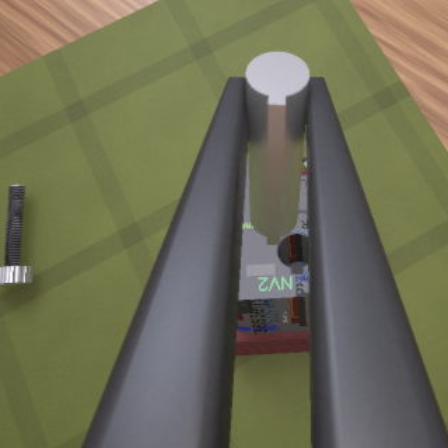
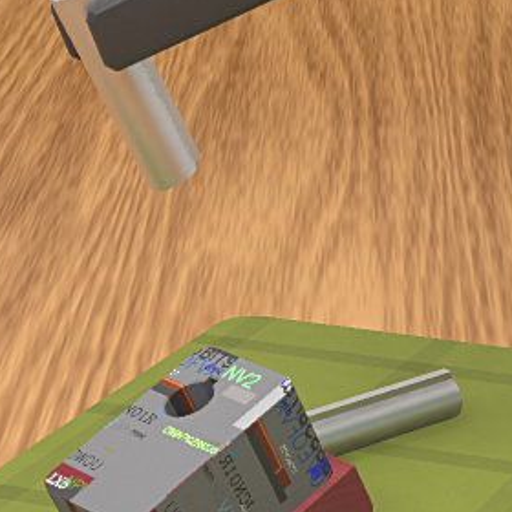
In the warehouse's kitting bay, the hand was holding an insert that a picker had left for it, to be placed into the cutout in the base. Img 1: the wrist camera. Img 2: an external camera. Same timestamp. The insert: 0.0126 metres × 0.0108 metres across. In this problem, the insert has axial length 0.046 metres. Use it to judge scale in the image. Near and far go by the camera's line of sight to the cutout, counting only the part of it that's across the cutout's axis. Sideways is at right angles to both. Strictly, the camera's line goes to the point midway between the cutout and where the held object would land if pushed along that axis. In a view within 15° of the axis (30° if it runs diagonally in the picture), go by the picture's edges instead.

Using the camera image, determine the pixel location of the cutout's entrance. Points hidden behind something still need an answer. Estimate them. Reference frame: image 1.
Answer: (296, 249)
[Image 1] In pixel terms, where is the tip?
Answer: (273, 216)
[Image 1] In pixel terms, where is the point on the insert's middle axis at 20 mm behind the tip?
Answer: (275, 163)
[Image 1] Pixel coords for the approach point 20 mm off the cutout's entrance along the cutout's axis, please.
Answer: (293, 214)
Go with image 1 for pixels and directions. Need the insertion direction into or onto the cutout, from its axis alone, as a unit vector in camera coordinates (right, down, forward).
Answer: [0.04, 0.69, 0.72]
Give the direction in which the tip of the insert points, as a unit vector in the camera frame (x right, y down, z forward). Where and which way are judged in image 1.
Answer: [-0.04, 0.69, 0.72]
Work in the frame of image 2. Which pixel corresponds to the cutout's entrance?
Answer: (188, 398)
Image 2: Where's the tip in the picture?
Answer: (172, 175)
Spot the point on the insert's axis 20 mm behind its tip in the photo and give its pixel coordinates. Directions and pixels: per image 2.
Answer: (130, 94)
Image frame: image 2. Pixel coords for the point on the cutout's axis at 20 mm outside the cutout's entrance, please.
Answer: (152, 326)
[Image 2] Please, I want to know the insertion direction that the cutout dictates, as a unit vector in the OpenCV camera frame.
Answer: [0.29, 0.77, 0.57]
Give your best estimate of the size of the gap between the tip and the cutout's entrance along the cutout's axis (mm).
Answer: 48.1
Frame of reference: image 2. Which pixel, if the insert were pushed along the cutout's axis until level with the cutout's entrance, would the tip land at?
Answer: (257, 353)
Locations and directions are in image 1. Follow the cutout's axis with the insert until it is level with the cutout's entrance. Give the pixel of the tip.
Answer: (285, 306)
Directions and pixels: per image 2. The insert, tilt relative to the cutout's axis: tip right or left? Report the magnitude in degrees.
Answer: 1.7° right
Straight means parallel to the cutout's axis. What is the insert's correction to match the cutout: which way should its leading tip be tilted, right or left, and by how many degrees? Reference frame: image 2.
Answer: Left, 1.7 degrees
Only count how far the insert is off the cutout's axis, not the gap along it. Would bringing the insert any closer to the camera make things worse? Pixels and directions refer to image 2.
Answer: No
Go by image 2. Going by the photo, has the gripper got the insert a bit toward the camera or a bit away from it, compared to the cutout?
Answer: A bit away from the camera, 3.9 mm.
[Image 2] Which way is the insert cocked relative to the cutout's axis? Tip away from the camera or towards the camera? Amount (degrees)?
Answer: 4.4° towards
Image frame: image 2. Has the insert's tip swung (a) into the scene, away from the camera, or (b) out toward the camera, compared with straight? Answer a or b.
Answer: b
